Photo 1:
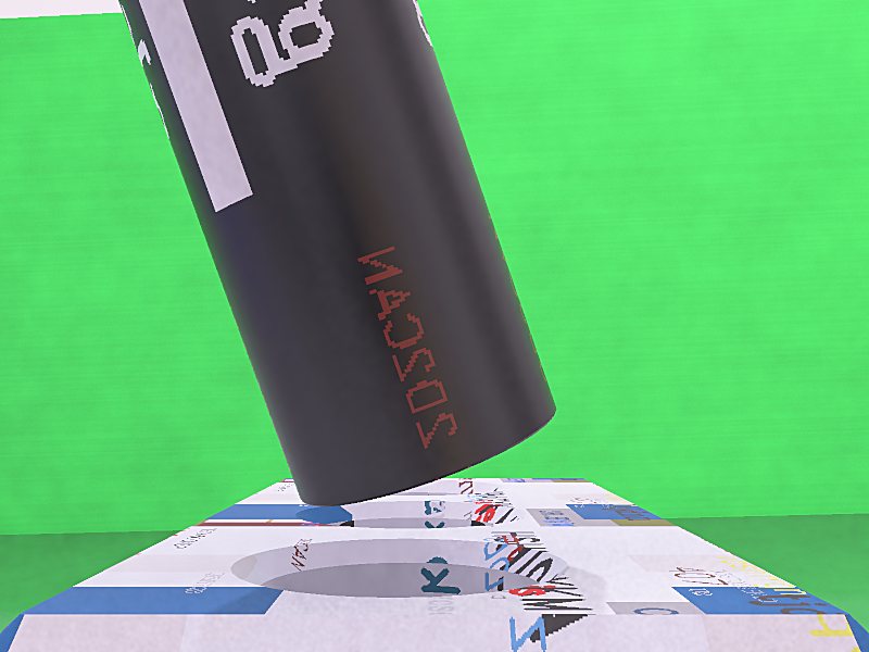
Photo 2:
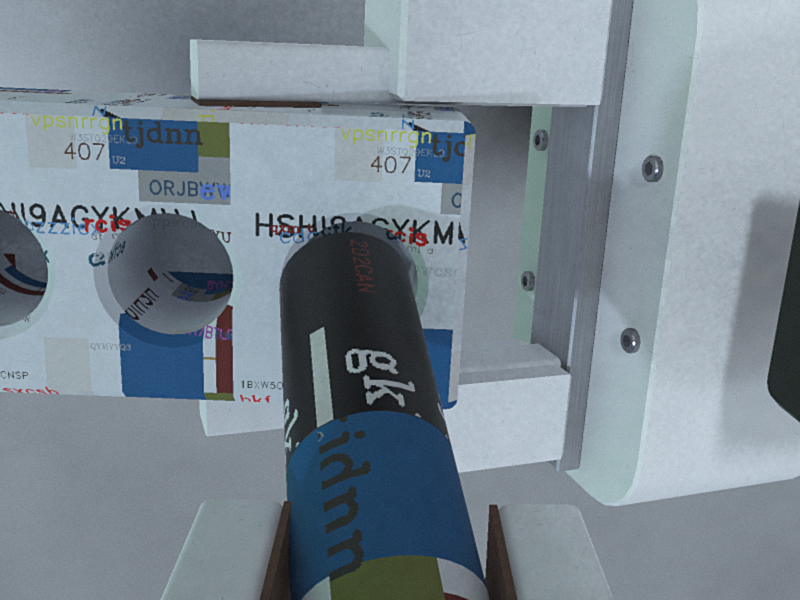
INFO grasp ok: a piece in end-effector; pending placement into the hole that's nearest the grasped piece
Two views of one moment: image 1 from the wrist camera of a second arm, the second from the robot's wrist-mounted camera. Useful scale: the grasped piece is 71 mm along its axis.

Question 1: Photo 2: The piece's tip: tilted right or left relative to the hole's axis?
Left
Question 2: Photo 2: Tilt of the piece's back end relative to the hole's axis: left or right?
Right
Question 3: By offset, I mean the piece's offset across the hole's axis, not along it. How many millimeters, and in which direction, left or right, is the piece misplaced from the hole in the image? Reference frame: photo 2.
1.6 mm, left
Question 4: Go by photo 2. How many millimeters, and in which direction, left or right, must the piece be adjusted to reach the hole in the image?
1.6 mm, right
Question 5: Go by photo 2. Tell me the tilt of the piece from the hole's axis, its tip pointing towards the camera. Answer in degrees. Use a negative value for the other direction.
18
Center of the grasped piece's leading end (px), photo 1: (429,453)
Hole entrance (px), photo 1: (400,562)
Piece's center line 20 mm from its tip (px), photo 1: (343,210)
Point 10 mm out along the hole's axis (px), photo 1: (401,430)
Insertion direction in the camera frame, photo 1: [0.00, 1.00, -0.08]
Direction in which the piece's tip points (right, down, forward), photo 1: [0.33, 0.94, 0.07]
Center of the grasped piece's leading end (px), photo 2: (344,286)
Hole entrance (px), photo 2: (354,285)
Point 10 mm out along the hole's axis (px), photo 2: (351,302)
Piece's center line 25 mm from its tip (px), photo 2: (359,391)
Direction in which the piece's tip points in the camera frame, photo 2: [-0.13, -0.59, 0.79]
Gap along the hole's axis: 8.1 mm
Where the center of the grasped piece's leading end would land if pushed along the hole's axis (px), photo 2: (347,272)
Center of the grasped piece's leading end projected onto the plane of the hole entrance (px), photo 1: (429,560)
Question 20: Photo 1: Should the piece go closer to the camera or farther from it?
Closer
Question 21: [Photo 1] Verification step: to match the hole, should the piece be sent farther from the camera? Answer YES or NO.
NO
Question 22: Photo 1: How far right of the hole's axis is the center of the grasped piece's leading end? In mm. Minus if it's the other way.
2.2
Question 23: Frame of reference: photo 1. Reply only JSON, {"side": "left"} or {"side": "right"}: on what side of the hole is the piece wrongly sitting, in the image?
{"side": "right"}
